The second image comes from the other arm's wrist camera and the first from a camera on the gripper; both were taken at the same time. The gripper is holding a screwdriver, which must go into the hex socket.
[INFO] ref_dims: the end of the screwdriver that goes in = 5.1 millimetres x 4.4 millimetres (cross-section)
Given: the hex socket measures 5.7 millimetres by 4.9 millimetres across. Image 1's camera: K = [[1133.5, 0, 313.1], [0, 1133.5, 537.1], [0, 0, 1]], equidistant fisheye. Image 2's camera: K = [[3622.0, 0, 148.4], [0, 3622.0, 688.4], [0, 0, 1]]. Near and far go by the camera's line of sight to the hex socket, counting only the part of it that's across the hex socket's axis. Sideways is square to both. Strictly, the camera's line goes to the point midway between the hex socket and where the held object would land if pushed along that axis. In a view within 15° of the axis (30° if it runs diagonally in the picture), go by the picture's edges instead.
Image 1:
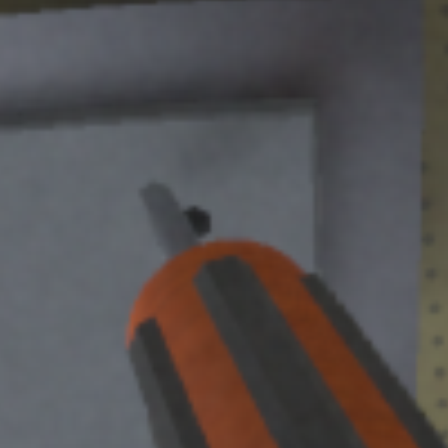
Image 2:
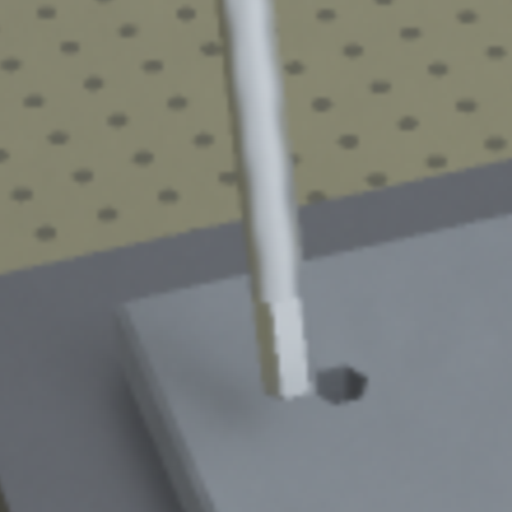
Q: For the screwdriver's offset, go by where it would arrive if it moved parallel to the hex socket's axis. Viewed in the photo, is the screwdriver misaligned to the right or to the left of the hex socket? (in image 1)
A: Left
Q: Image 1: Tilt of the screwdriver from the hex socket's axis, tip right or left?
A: left
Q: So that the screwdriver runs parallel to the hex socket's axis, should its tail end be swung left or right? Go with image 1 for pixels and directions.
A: left
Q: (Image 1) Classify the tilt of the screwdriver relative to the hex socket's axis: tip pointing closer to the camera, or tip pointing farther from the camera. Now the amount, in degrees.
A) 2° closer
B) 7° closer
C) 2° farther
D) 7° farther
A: D
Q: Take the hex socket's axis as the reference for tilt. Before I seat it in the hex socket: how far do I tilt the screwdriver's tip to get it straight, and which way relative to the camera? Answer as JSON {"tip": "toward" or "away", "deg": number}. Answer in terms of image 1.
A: {"tip": "toward", "deg": 7}
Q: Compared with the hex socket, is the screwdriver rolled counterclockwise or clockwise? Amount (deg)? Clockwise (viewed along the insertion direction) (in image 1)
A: Unclear from this view: probably between 18° clockwise and 12° counterclockwise. A closer look or another angle would help.
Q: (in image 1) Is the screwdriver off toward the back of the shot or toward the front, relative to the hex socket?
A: Toward the front
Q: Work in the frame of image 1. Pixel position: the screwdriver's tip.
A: [154, 196]
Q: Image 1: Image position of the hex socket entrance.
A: [194, 223]
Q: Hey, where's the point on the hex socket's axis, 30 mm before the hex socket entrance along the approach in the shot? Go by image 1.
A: [166, 310]
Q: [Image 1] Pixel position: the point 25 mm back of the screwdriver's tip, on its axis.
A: [188, 260]
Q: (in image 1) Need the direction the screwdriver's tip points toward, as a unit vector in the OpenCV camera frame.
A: [-0.29, -0.58, 0.76]
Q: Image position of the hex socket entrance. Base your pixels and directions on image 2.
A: [339, 384]
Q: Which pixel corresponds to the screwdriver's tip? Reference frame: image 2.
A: [289, 389]
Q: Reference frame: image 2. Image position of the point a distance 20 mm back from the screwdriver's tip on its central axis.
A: [266, 188]
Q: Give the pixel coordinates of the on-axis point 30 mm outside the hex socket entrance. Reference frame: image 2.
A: [340, 135]
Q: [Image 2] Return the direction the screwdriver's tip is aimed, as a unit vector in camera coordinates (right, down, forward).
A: [0.12, 0.86, 0.50]
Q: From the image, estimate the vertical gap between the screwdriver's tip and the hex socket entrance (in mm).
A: 5.5
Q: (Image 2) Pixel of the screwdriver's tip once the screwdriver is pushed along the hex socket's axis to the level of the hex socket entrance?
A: [290, 432]
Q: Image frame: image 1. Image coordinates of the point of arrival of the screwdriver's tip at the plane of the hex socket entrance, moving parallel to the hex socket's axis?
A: [159, 184]
